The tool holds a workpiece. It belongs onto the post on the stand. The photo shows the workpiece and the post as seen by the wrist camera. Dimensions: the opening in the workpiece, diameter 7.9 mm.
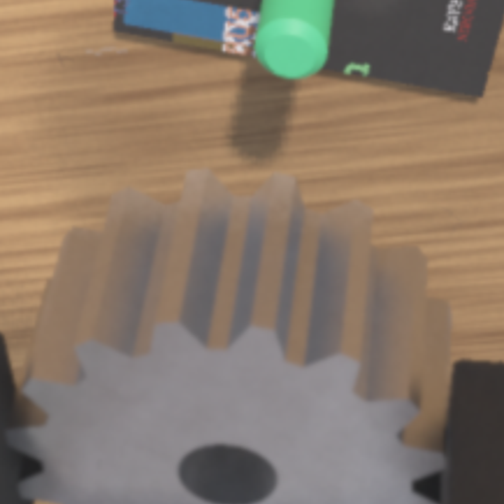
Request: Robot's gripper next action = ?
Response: It's lined up and straight, so push it straight on.
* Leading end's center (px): (250, 325)
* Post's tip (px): (289, 55)
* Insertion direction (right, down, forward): [0.03, -0.76, 0.65]
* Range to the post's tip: 16.4 cm
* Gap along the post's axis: 38.6 mm
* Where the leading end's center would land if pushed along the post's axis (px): (291, 55)
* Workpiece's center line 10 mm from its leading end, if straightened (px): (237, 412)
